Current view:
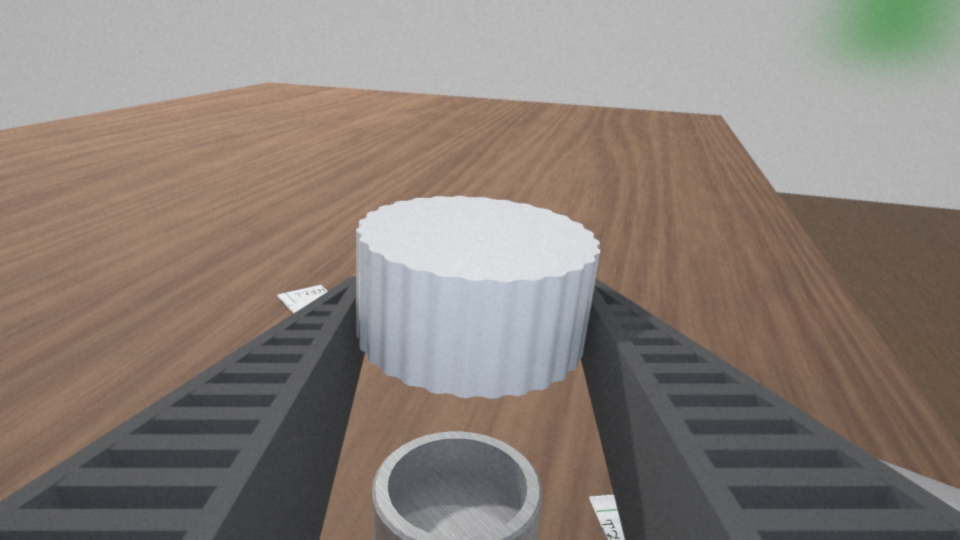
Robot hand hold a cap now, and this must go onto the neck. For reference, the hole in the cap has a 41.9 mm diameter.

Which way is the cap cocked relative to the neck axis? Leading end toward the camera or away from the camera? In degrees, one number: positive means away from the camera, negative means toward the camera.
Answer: 0.3
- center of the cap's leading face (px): [470, 332]
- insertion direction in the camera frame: [-0.04, 0.92, 0.39]
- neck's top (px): [457, 482]
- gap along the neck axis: 41 mm
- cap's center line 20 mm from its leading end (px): [477, 245]
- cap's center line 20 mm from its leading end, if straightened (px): [474, 244]
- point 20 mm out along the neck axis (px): [460, 413]
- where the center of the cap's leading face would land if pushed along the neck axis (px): [464, 482]
